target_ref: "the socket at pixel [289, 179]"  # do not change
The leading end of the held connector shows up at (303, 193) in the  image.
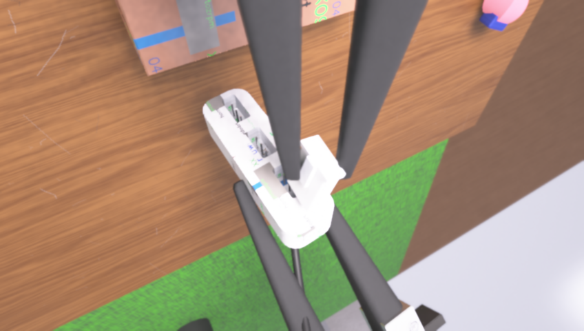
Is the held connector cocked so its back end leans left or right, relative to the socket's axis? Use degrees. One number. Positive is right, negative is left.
14

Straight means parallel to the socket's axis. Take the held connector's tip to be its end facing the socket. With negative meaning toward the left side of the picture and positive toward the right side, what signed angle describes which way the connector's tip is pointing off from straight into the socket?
-14°

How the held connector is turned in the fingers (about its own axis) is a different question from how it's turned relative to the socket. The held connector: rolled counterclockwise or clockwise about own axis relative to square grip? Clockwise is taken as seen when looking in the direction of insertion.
counterclockwise

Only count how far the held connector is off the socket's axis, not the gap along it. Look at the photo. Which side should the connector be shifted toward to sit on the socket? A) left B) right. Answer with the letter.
A

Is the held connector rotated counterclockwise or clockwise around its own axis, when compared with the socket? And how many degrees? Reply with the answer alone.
clockwise, 3°

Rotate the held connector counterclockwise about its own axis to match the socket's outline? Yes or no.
yes

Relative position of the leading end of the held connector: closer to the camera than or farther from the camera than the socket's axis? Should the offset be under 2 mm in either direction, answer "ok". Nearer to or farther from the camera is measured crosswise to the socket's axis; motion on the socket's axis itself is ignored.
closer

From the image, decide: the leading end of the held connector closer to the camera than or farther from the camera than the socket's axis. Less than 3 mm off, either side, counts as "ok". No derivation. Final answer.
closer

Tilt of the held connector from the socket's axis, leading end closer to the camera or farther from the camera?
closer

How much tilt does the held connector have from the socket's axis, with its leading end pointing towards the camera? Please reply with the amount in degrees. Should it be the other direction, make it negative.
4

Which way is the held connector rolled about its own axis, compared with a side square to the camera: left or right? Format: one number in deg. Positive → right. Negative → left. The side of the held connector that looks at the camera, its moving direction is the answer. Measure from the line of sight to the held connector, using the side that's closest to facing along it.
-35
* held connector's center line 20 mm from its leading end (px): (318, 164)
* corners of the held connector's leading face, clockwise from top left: (286, 180), (300, 175), (321, 207), (307, 213)
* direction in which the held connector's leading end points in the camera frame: [-0.23, 0.56, 0.80]
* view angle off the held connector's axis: 34°
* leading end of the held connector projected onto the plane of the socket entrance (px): (303, 201)
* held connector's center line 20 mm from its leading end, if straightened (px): (304, 166)
